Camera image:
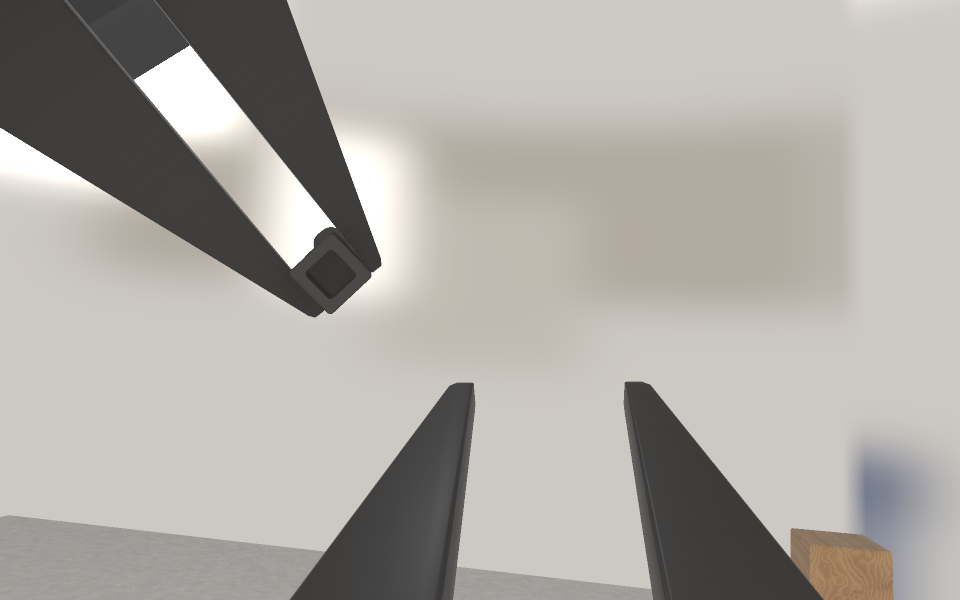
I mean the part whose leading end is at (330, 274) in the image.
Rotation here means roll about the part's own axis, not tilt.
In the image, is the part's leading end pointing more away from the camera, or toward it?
Toward

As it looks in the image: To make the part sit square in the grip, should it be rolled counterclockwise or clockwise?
Clockwise
